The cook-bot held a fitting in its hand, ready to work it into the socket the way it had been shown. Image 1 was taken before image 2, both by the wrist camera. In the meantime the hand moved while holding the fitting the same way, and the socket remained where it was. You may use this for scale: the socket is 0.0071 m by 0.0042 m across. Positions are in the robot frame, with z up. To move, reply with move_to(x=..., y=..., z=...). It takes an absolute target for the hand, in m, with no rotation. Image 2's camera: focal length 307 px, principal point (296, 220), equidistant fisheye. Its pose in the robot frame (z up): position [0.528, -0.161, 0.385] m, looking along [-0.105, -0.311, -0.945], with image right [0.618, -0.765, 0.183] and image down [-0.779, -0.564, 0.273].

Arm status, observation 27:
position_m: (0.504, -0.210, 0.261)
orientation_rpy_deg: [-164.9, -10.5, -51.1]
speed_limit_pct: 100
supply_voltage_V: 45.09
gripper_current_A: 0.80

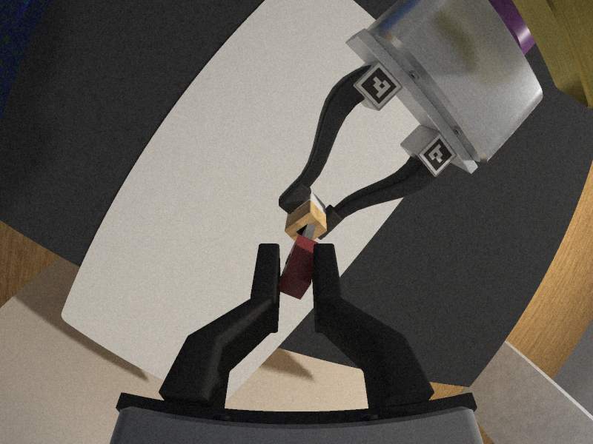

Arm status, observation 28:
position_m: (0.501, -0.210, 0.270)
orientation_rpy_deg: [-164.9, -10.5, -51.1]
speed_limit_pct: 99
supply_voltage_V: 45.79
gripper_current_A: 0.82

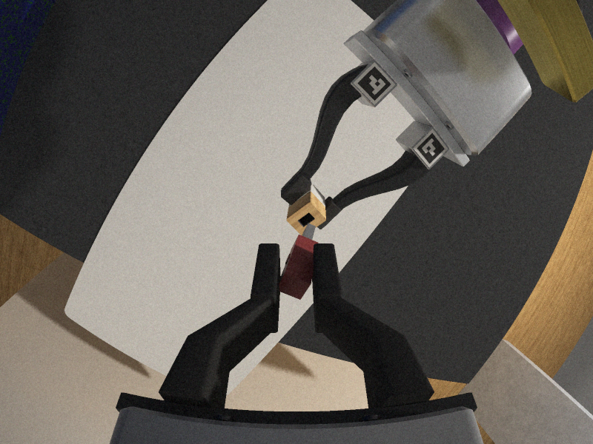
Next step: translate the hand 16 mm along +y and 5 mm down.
move_to(x=0.501, y=-0.194, z=0.265)

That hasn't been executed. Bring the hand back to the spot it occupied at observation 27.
move_to(x=0.504, y=-0.210, z=0.261)

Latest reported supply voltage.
45.79 V
